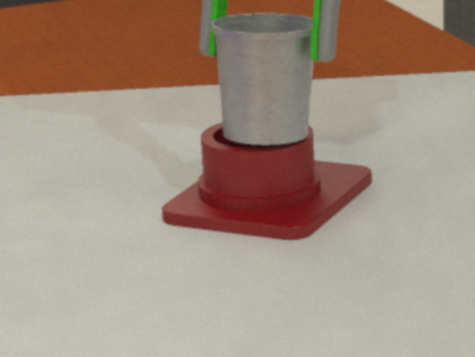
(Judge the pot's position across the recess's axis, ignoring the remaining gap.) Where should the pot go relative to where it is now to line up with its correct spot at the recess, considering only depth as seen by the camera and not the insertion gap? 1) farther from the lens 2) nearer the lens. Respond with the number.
1
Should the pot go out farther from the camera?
Yes
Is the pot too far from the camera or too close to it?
Too close to the camera, by 5 mm.
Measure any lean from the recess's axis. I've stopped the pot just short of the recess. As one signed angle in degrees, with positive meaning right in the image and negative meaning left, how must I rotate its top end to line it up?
-3°
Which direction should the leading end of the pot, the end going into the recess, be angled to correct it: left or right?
right
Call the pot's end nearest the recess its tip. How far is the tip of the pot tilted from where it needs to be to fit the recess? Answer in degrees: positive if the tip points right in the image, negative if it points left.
-3°
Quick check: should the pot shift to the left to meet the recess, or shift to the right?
It should shift to the left.
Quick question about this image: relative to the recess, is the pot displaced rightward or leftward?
It's displaced rightward.
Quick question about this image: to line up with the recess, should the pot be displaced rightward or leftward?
It should be displaced leftward.
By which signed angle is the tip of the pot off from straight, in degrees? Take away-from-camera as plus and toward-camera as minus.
-4°
